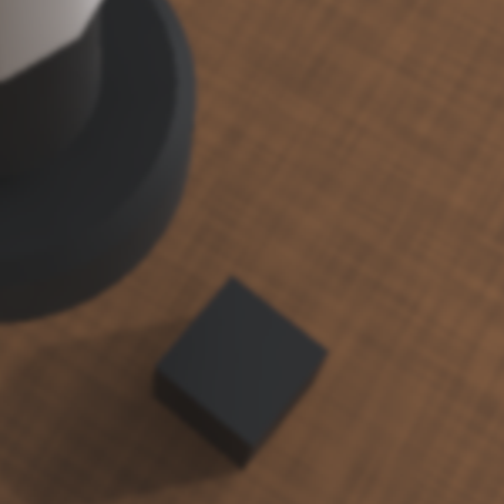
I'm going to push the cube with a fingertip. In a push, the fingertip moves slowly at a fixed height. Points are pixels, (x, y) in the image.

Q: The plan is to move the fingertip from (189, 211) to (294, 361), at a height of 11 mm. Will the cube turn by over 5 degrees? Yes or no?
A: Yes
